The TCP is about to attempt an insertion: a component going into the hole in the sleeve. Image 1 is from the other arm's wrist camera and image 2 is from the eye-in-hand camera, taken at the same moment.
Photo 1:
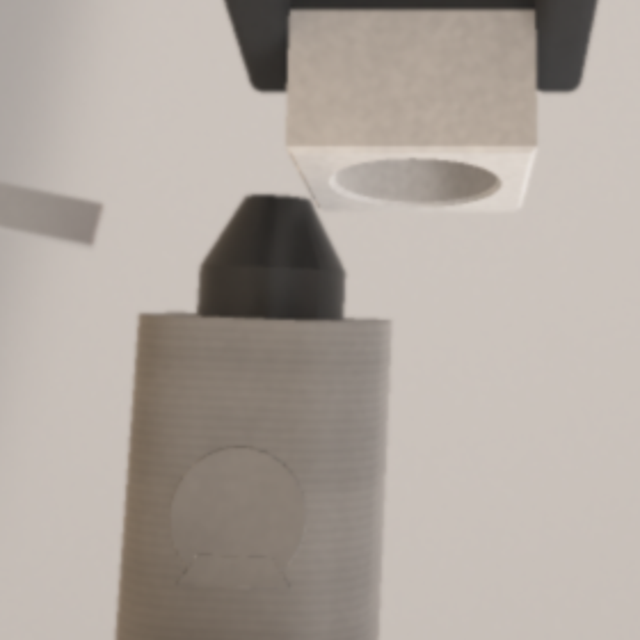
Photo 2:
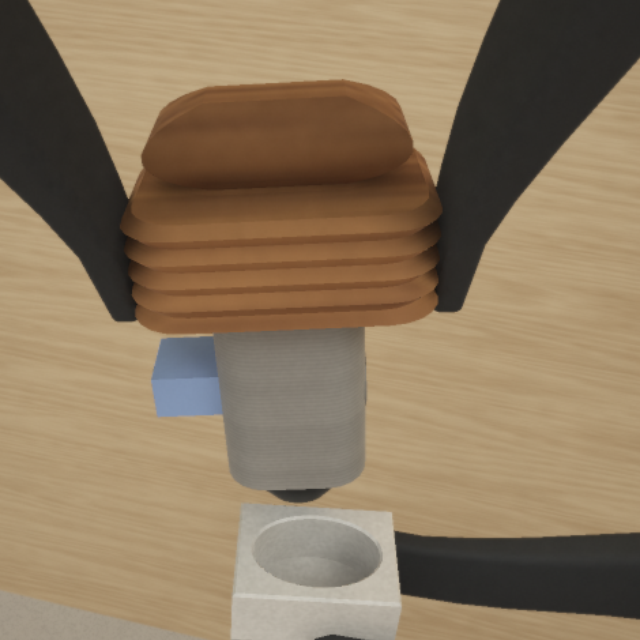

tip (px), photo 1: (278, 198)
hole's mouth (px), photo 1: (415, 184)
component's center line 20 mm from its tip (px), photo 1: (263, 464)
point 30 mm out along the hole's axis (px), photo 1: (412, 606)
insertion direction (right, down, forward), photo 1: [0.00, -0.96, 0.27]
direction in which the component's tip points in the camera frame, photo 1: [0.04, -0.99, 0.16]
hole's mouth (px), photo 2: (316, 549)
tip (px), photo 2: (299, 491)
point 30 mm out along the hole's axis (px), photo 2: (335, 389)
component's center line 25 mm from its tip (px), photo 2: (291, 359)
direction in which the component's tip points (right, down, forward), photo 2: [0.06, 0.85, 0.53]
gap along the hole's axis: 0.5 mm
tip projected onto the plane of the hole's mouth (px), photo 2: (299, 493)
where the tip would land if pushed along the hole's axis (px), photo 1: (278, 191)
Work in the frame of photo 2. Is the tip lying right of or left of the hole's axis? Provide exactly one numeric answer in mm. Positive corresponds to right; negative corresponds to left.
-3.5
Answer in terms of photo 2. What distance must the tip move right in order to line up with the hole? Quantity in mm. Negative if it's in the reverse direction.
3.5
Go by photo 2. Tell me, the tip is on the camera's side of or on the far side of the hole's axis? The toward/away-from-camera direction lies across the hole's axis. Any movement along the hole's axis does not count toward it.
far side
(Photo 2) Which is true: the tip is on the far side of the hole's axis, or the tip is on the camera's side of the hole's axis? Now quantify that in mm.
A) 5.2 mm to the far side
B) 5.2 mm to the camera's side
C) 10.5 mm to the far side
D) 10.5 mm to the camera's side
C
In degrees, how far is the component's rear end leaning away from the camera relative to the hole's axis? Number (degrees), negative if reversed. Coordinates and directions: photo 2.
2
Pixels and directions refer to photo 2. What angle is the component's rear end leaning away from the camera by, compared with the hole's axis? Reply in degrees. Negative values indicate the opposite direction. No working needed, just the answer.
2
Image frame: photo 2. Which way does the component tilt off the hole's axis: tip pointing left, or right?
right
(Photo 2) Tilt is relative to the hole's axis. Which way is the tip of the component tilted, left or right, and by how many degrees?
Right, 6 degrees
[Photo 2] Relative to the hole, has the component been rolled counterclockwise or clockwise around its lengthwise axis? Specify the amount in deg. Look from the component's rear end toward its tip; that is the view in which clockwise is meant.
1 degree counterclockwise
